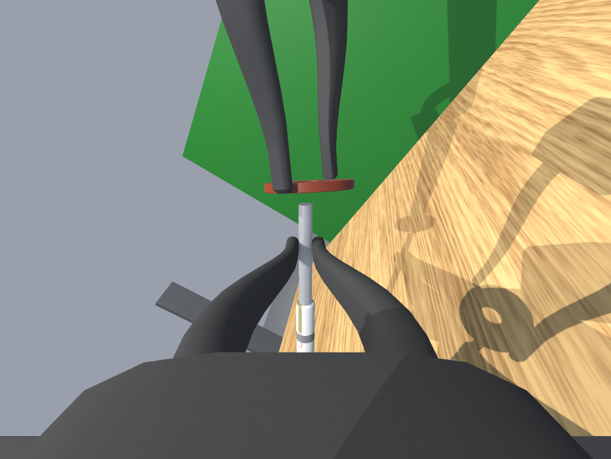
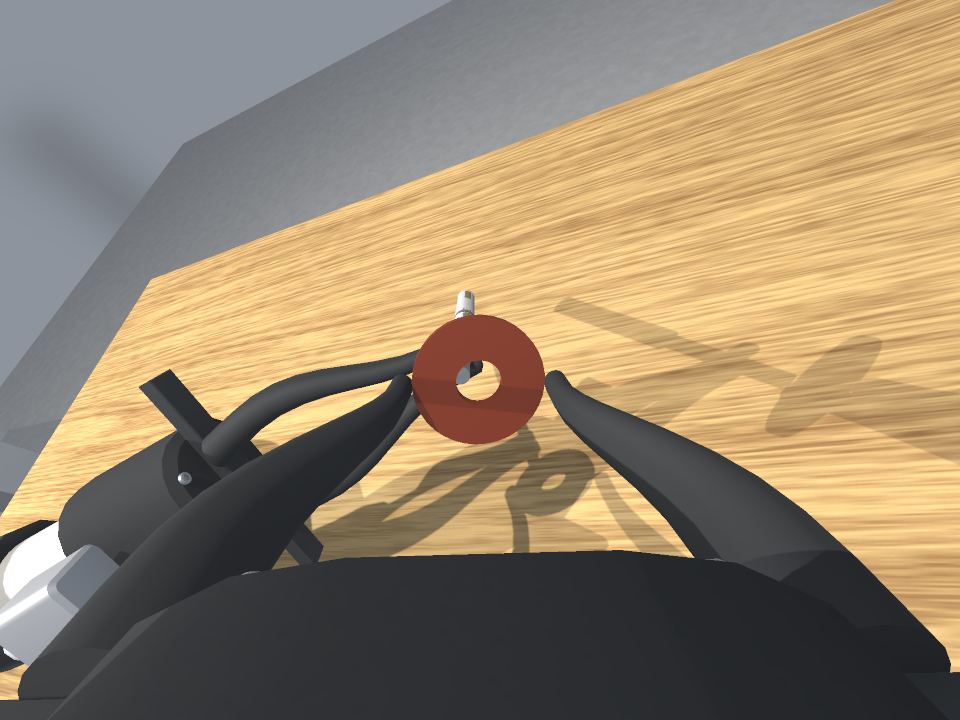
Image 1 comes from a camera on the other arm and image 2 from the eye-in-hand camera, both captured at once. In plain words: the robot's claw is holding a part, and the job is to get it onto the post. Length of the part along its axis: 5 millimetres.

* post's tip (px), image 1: x=305, y=204
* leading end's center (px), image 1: x=309, y=190
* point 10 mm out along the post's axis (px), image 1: x=305, y=184
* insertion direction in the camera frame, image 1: [0.00, 0.95, 0.30]
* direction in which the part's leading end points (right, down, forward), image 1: [0.05, 0.98, 0.19]
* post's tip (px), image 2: x=460, y=375
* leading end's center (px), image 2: x=478, y=379
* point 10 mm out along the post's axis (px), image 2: x=459, y=386
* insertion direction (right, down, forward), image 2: [-0.01, -0.35, 0.94]
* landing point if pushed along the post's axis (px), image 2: x=477, y=372
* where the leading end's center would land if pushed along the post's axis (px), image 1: x=309, y=201

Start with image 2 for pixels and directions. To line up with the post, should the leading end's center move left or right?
left

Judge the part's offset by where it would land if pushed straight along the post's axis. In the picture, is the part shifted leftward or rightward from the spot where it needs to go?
It's shifted rightward.

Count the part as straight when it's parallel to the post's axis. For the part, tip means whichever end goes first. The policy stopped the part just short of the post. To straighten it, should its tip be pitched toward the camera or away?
Its tip should be pitched toward the camera.

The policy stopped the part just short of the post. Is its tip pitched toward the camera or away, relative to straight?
Its tip is pitched away from the camera.

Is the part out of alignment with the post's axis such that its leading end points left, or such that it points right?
left

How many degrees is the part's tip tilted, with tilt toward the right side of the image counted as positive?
-4°

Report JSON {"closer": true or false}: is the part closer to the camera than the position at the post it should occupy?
{"closer": true}

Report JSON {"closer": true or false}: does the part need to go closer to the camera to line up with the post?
{"closer": false}

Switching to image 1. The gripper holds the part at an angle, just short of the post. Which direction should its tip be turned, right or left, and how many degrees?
Left, 3 degrees

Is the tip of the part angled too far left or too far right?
Too far right

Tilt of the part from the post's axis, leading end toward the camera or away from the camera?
toward

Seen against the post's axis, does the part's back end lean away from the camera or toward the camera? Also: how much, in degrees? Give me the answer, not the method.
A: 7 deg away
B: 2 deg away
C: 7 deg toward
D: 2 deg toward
A
